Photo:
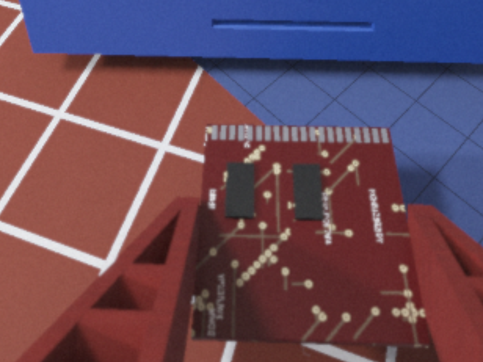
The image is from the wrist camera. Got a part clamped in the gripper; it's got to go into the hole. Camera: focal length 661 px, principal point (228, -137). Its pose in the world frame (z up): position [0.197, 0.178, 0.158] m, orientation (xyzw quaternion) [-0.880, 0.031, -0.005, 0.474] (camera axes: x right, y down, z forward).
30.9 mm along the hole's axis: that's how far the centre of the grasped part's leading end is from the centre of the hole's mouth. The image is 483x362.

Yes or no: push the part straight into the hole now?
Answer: Yes. It's lined up and straight, so slide it straight in.

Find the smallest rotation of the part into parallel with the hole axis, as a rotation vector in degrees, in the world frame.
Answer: [0, 0, -1]

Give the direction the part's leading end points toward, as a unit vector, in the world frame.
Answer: [0.09, 1.00, 0.00]

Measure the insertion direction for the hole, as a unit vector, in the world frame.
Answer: [0.11, 0.99, 0.00]

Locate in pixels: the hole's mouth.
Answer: (292, 25)

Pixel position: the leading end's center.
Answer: (297, 127)

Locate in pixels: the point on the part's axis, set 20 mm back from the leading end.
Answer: (302, 214)

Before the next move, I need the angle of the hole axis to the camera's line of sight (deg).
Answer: 47.2

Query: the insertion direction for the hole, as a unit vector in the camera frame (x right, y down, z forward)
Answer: [0.05, -0.55, 0.83]

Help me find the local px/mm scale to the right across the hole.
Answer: 3.8

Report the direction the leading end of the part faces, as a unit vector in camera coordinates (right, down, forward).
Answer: [0.04, -0.55, 0.83]

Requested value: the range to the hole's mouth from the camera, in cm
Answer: 18.2 cm

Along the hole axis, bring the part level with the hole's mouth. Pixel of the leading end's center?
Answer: (292, 25)

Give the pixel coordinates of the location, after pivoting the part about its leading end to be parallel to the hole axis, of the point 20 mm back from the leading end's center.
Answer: (301, 214)
